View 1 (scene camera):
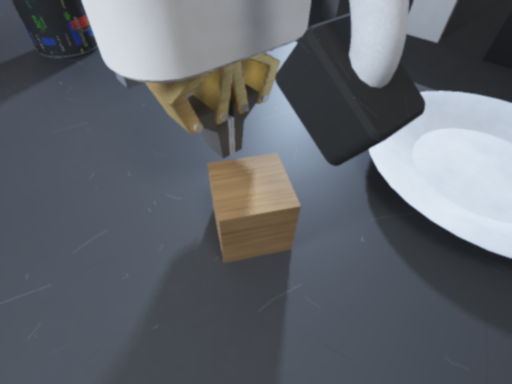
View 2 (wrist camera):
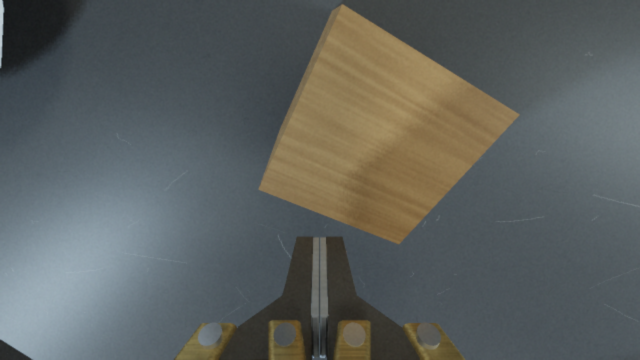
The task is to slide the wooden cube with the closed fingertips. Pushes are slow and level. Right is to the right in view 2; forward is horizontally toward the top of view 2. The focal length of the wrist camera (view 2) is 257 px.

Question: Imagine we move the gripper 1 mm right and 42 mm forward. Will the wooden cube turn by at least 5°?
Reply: Yes

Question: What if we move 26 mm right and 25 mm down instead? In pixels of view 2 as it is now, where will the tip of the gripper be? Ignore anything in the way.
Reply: [382, 211]

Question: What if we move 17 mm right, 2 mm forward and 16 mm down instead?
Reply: [364, 221]
